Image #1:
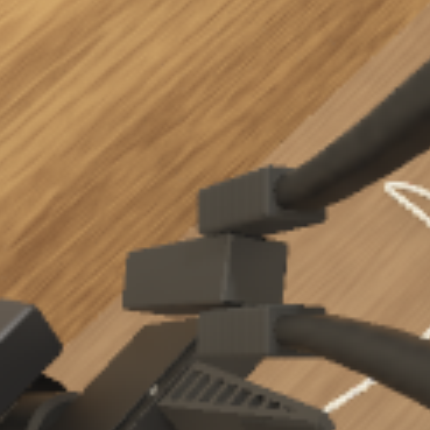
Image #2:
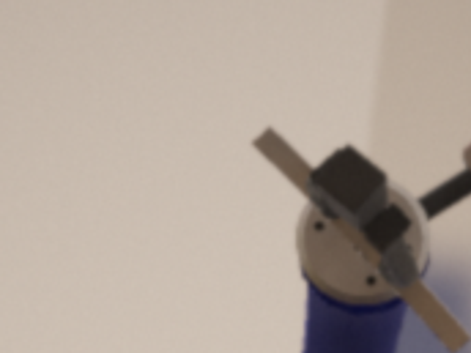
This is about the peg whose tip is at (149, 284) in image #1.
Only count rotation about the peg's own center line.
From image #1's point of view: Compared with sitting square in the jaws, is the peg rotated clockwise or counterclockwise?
clockwise

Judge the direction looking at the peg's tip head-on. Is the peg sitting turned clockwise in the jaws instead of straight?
no
